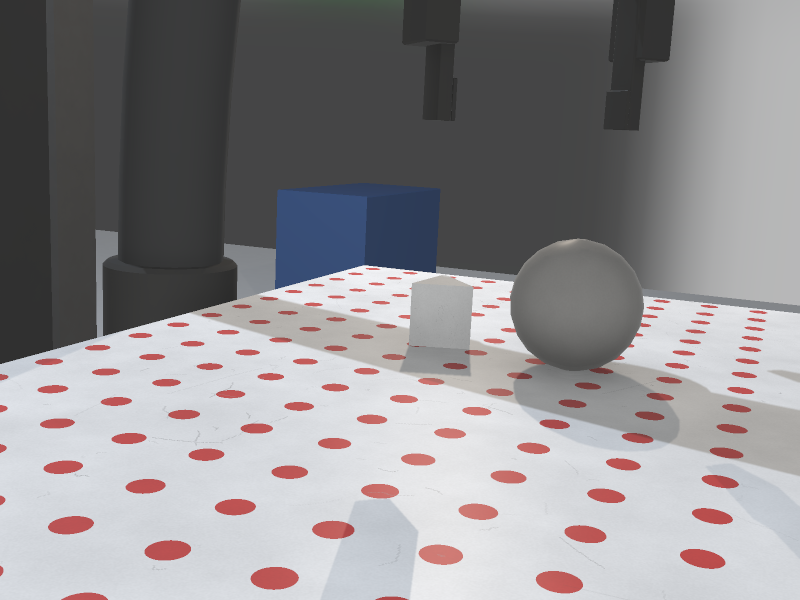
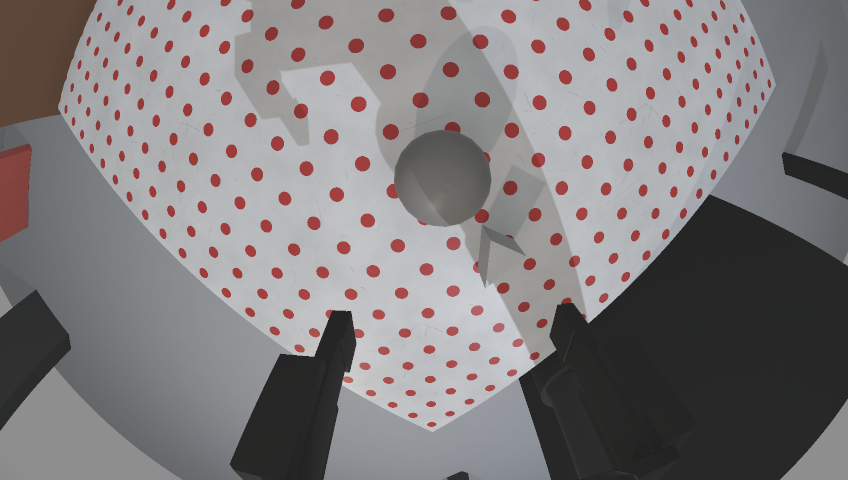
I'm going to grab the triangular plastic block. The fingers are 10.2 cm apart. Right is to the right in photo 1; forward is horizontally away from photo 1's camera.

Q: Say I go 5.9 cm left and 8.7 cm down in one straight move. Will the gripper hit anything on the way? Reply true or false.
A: false
